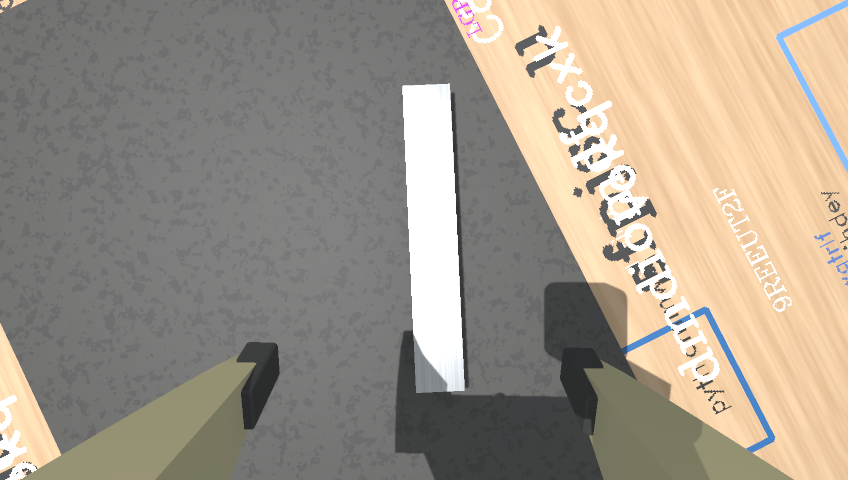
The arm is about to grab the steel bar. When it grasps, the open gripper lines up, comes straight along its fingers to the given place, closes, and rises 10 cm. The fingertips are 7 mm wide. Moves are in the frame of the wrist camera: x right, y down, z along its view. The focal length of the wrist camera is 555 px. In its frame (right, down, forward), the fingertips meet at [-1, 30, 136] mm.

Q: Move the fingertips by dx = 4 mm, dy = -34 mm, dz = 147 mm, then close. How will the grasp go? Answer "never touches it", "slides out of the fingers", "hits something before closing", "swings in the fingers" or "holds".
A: holds

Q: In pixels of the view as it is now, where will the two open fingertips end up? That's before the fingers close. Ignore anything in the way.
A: [362, 230] and [498, 232]

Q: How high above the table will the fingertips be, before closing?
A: 8 mm

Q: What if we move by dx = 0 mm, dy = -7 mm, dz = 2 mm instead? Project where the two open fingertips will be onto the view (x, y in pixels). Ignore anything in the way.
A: [281, 330] and [558, 335]

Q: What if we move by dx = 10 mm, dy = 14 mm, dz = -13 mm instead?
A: [310, 433] and [620, 438]
